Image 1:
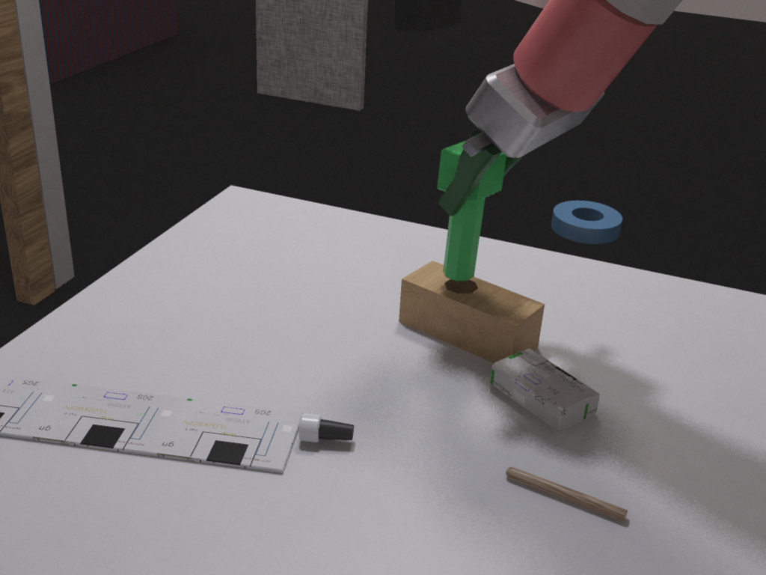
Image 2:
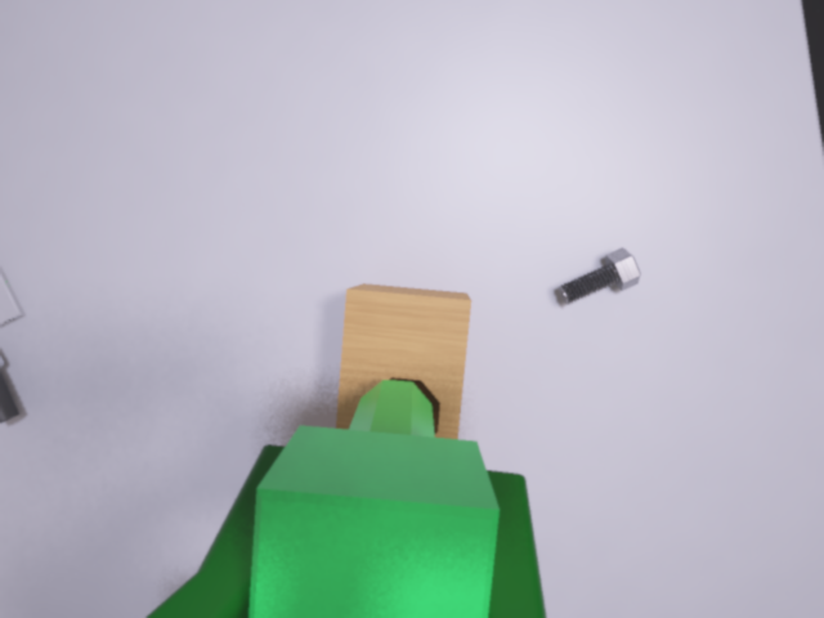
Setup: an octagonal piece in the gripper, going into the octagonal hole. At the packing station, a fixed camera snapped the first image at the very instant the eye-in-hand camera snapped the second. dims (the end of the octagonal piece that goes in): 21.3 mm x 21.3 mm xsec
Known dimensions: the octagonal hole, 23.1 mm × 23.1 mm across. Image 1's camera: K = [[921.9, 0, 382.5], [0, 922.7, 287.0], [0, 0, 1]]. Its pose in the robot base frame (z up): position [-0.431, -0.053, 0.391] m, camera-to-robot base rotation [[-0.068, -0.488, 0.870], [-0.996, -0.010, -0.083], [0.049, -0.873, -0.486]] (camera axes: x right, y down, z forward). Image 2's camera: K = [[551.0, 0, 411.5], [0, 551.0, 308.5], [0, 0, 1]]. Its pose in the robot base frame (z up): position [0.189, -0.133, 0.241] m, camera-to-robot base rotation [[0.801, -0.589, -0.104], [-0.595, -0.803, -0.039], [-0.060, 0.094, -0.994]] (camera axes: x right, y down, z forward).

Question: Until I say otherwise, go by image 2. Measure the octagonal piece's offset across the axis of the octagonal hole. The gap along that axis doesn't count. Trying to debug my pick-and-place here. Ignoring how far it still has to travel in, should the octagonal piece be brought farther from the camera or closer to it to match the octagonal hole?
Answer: Farther
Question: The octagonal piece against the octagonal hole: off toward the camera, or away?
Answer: toward the camera
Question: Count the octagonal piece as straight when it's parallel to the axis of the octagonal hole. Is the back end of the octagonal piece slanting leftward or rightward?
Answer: It slants rightward.
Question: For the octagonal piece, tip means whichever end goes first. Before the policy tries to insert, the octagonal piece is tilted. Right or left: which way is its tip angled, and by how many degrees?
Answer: Left, 3 degrees
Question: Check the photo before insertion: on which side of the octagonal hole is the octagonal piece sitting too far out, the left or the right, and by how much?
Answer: The left, 2.5 mm
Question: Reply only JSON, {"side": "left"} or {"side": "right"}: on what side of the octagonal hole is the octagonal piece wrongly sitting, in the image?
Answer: {"side": "left"}
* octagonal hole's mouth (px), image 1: [461, 285]
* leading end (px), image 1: [458, 275]
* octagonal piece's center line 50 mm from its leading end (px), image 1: [466, 210]
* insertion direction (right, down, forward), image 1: [-0.05, 0.87, 0.49]
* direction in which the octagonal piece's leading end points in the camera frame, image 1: [-0.08, 0.89, 0.45]
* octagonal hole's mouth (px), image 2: [403, 414]
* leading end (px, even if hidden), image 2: [395, 414]
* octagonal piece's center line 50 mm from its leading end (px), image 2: [386, 481]
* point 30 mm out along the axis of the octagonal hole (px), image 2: [394, 446]
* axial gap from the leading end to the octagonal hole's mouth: 8.6 mm
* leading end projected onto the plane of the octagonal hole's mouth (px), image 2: [397, 406]
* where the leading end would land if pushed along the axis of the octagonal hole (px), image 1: [457, 285]
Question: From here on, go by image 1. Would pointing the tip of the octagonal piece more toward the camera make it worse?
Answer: Yes
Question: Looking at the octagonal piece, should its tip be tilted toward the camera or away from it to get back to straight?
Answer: away
